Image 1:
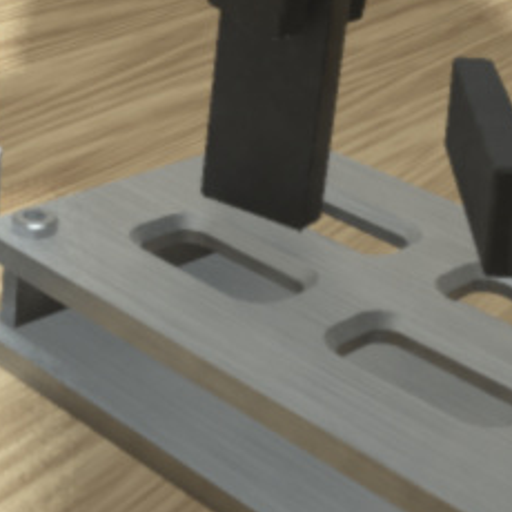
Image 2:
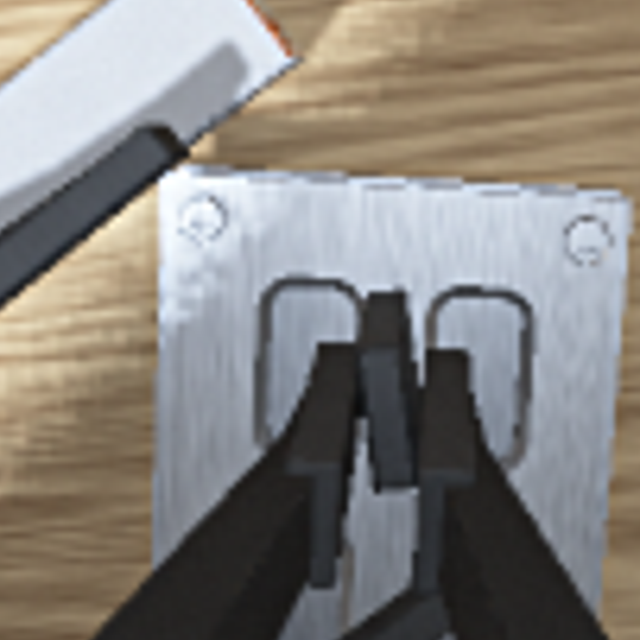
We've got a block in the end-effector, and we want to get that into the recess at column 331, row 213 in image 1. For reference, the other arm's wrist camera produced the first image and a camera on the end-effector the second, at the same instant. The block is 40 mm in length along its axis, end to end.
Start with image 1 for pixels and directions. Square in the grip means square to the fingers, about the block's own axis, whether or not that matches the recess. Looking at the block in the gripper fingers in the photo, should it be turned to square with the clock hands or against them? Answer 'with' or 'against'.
with

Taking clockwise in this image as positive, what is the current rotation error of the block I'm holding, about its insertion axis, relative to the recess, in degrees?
-11°

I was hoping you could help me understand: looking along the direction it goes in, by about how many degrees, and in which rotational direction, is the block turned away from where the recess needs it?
11° counterclockwise

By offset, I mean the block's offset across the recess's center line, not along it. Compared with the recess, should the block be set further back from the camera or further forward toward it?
Further back

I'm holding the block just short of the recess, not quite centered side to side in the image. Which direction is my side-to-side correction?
Rightward.

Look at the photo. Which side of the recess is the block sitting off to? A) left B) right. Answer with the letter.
A
